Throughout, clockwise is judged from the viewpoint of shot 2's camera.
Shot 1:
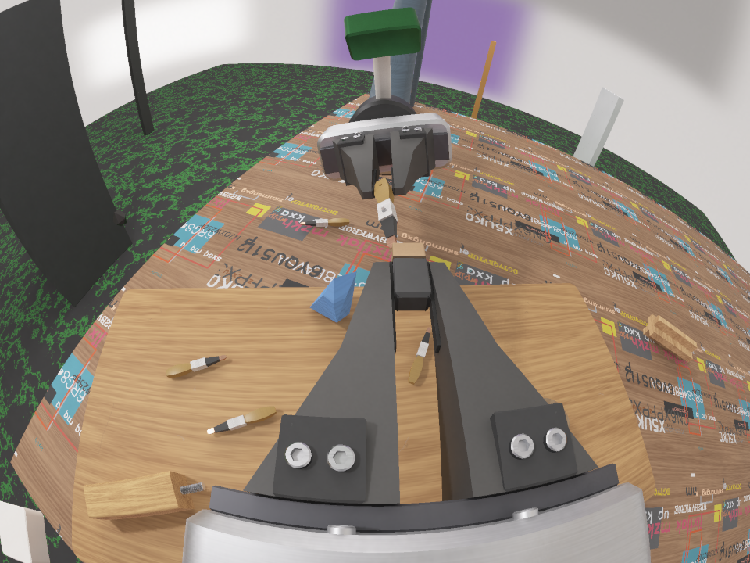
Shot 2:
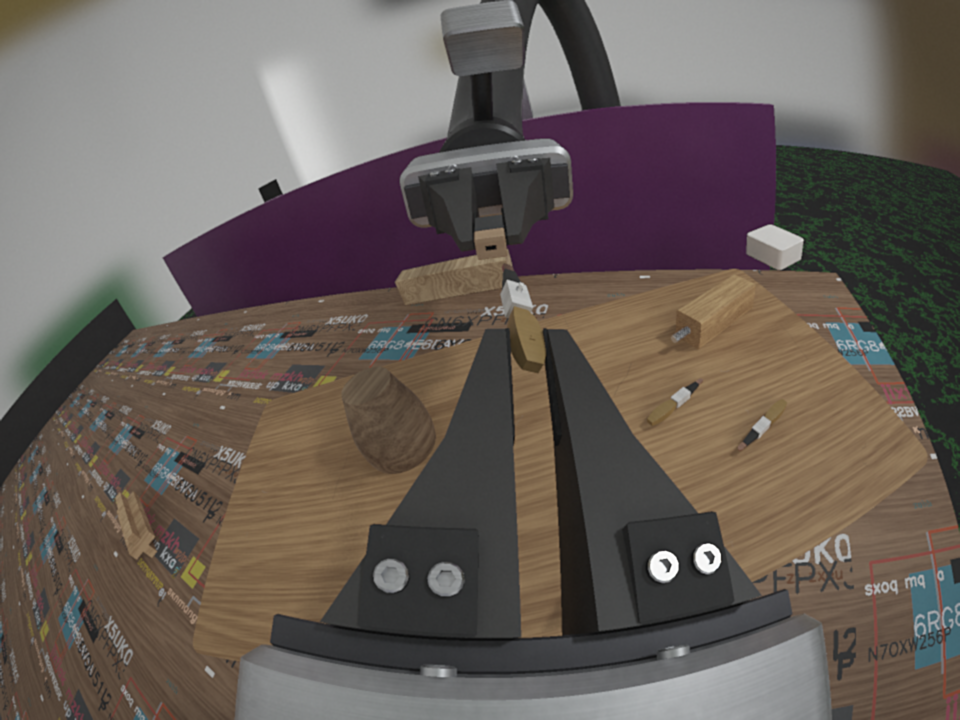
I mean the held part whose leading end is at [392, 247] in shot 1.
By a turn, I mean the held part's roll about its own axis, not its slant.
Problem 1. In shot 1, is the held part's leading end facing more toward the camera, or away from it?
toward

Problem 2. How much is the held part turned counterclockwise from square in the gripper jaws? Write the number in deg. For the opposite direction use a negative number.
-20

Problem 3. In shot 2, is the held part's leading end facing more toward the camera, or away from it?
away
